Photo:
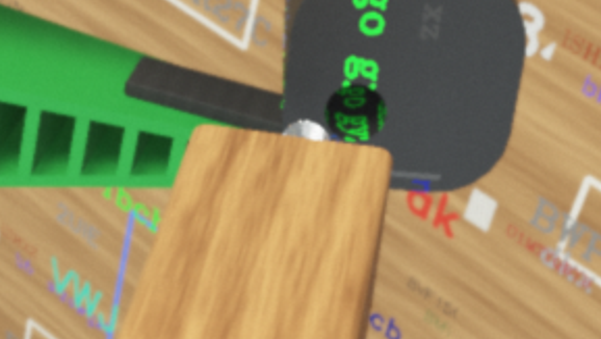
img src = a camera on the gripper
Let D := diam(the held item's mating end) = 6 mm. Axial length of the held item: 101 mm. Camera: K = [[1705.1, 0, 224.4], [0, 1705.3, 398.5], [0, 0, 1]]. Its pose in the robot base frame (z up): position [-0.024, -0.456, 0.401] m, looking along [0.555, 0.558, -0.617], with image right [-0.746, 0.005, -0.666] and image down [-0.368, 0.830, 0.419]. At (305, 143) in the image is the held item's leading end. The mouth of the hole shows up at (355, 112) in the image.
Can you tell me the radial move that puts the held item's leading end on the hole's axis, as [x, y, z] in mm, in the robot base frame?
[-4.5, -0.9, -3.8]

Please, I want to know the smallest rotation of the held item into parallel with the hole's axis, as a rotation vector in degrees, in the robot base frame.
[-1, -6, -1]

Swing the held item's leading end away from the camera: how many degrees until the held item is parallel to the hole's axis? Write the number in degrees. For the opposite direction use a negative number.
-2

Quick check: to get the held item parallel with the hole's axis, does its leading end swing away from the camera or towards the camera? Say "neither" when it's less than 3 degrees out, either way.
neither

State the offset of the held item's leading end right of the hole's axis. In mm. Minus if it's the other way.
-6

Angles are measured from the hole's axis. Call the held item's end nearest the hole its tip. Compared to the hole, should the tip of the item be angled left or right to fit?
Left.

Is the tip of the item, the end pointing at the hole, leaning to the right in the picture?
Yes

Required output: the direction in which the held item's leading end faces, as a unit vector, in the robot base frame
[0.55, 0.02, -0.84]
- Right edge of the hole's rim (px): (386, 111)
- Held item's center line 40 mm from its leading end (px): (259, 314)
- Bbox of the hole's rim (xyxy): [324, 84, 386, 141]
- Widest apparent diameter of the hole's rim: 62 px
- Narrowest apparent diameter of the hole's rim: 56 px
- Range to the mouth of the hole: 20.5 cm
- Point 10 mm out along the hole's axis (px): (357, 149)
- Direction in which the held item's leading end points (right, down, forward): [0.15, -0.53, 0.83]
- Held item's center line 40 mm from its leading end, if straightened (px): (306, 325)
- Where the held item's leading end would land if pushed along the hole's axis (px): (305, 119)
